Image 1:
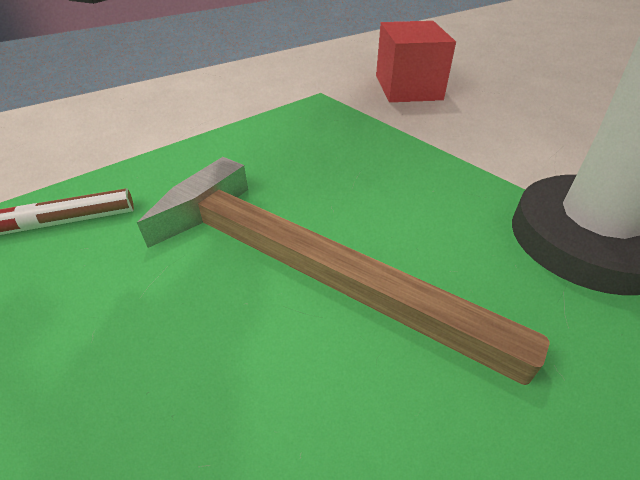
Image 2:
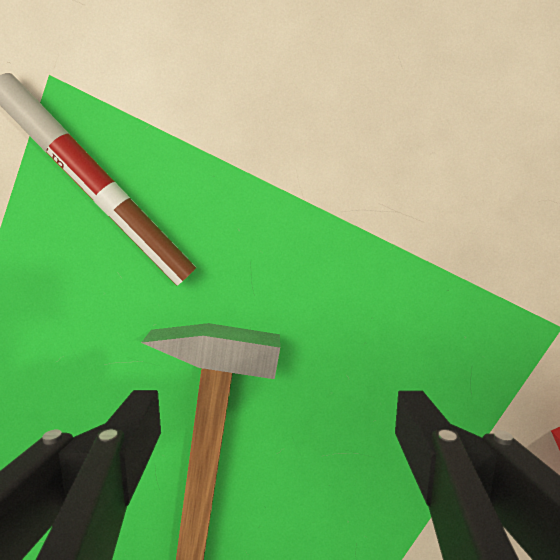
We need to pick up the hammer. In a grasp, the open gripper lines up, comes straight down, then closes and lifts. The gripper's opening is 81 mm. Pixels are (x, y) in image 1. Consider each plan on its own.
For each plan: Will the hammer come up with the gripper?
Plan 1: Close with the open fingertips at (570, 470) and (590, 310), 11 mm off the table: No.
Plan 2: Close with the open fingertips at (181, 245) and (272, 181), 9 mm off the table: Yes.
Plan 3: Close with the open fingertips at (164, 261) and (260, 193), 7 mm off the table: Yes.
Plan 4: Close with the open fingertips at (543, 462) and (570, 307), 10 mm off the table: No.
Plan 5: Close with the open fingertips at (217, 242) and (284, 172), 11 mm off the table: Yes.
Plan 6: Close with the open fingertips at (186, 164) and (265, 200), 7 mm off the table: Yes.
